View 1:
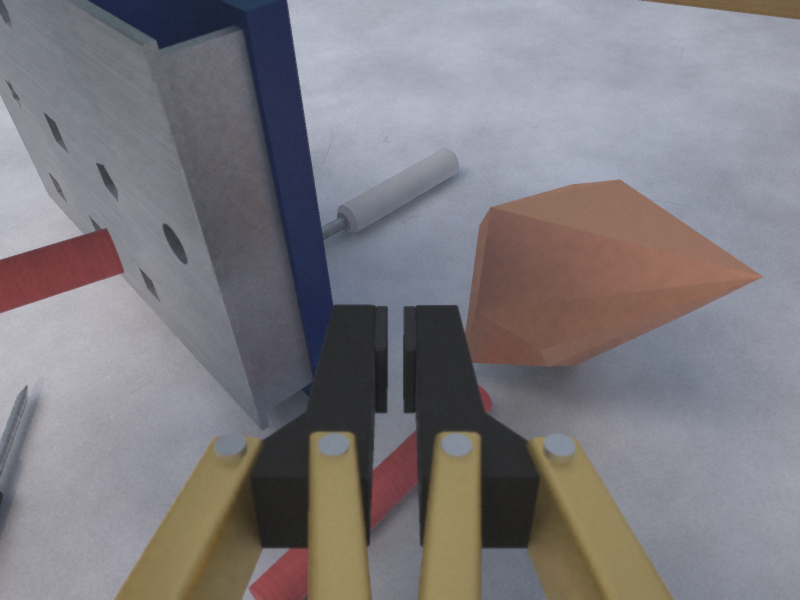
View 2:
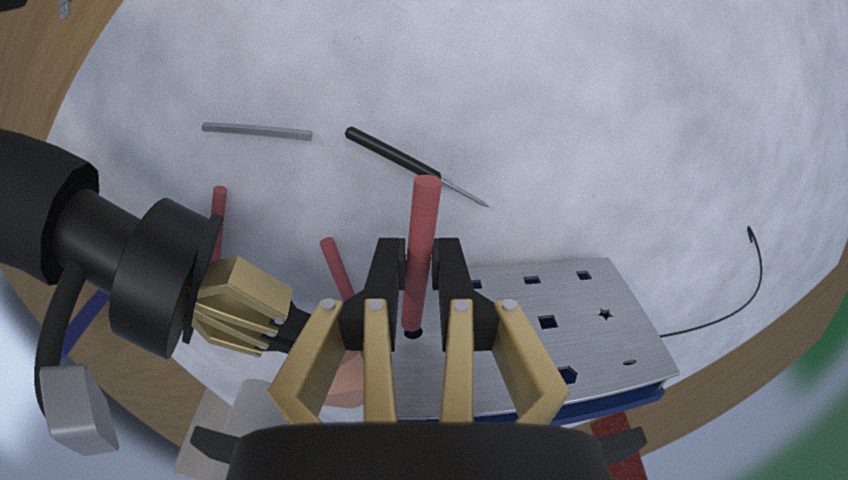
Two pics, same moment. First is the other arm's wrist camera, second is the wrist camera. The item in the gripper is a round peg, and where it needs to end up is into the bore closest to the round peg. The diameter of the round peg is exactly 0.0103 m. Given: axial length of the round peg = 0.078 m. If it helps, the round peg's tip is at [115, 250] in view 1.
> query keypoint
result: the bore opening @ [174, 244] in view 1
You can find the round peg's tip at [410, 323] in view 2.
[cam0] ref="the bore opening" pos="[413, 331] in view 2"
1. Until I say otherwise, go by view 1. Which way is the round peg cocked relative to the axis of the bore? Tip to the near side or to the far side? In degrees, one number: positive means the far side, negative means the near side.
-6
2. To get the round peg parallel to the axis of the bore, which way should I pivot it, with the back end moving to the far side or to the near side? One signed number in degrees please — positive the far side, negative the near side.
-6
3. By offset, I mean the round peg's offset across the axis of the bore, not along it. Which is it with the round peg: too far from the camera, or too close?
Too close to the camera, 3 mm.
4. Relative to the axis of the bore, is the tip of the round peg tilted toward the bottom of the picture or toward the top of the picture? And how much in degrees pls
Down, 8°
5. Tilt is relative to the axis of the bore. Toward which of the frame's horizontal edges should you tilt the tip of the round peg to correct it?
Toward the top edge
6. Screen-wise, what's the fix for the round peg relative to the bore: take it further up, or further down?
Take it further down on the screen.
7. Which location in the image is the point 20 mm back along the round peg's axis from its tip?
[15, 281]
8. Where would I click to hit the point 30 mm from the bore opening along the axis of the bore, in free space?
[45, 306]
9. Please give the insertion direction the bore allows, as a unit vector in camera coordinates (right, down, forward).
[0.75, -0.48, 0.47]
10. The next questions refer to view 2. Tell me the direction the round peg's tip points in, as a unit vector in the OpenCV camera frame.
[-0.10, 0.81, 0.57]
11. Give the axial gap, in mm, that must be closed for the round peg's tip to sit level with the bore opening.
13 mm
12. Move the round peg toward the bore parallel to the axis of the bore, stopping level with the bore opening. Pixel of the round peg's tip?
[413, 339]
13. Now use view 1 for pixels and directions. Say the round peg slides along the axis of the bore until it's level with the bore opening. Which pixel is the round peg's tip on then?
[168, 225]
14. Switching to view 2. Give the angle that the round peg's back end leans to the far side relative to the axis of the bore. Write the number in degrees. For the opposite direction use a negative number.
-4
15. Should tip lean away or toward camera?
toward
